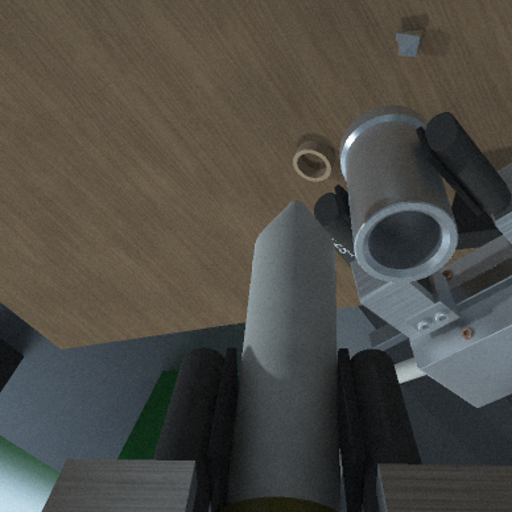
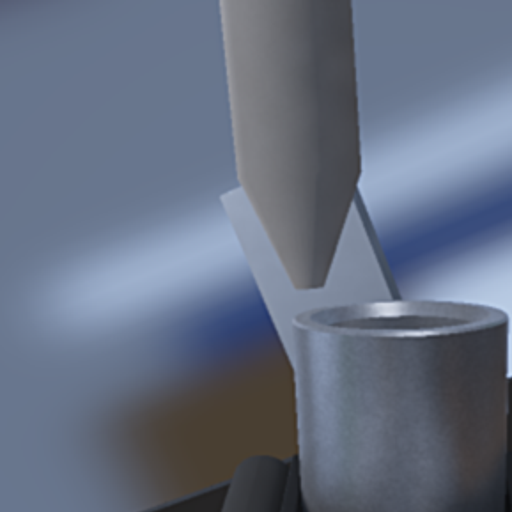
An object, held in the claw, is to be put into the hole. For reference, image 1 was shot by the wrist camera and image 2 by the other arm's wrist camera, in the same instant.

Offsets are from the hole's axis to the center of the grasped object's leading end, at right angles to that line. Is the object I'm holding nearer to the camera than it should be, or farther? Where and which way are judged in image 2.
It's farther than it should be.

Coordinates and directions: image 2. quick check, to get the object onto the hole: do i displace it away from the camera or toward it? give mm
toward the camera, 32.8 mm

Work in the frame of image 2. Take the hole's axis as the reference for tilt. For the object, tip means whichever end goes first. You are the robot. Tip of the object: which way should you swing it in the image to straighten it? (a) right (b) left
b

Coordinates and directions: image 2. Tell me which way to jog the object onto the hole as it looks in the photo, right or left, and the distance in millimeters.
Right, 14.3 millimeters

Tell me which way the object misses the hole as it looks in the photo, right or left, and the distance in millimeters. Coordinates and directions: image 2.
Left, 14.3 millimeters

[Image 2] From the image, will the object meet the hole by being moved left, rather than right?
No
